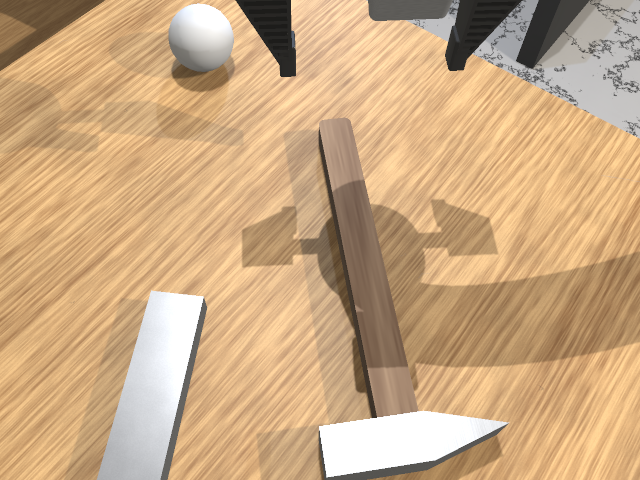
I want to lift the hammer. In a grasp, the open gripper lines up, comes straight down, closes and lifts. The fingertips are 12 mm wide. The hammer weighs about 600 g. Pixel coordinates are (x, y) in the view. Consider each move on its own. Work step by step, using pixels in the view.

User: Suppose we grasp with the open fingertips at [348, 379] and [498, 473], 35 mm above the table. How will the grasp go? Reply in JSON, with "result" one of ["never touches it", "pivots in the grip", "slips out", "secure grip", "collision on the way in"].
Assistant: Way in: clear.
Between the pads: nothing. They close 7 mm short of it.
Answer: {"result": "never touches it"}

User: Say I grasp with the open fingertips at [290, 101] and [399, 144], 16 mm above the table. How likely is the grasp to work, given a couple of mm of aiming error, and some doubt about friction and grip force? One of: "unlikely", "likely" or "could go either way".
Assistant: Way in: clear.
The fingers overlap it by 5 mm from their tips.
They meet a corner or a slope.
That's too steep for friction to hold.
Answer: unlikely
